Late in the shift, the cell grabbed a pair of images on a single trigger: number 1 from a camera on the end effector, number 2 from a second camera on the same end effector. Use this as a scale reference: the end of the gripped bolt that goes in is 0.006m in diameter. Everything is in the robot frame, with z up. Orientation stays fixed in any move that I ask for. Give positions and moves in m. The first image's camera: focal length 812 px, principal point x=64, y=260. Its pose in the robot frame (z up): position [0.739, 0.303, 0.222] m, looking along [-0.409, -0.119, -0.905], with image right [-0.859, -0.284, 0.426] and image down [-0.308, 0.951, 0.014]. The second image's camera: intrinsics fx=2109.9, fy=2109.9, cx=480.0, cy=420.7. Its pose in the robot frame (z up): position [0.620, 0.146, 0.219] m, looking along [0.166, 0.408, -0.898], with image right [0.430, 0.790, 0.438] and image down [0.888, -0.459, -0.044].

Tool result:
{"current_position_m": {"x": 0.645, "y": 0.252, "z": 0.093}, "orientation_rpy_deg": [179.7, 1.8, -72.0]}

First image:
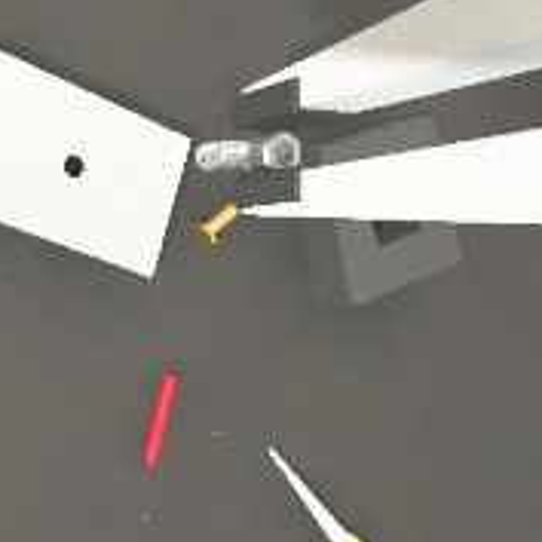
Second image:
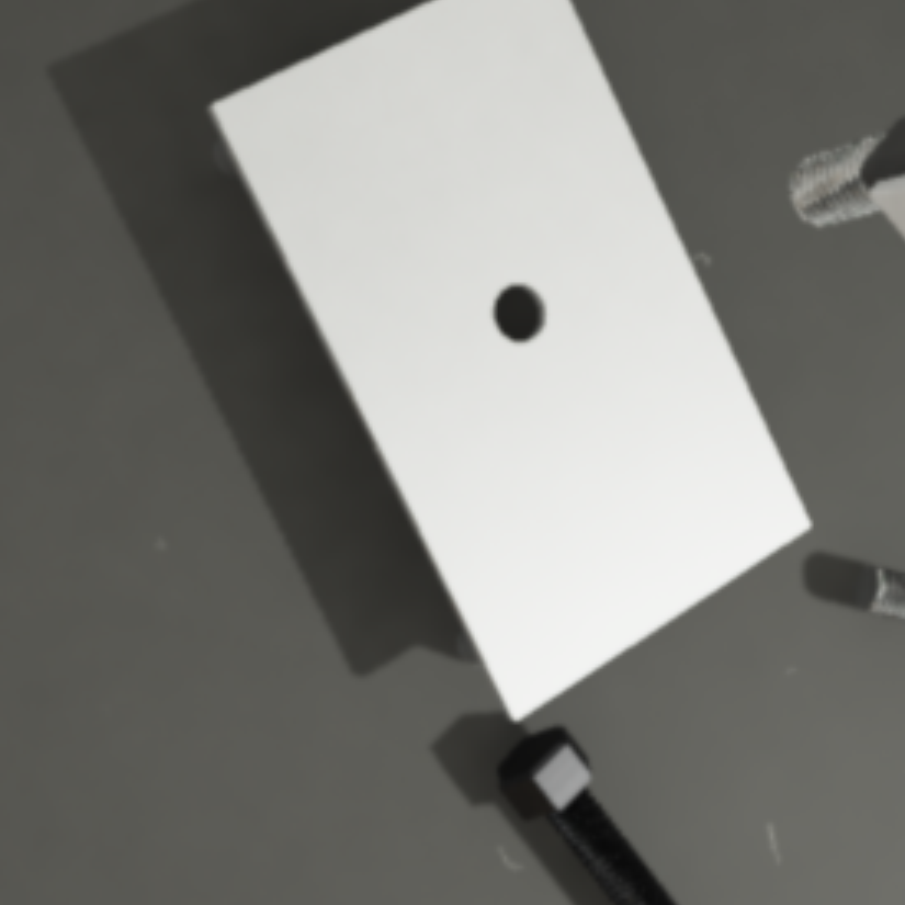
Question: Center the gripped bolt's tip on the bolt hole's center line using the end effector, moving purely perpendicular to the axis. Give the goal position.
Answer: {"x": 0.650, "y": 0.251, "z": 0.093}
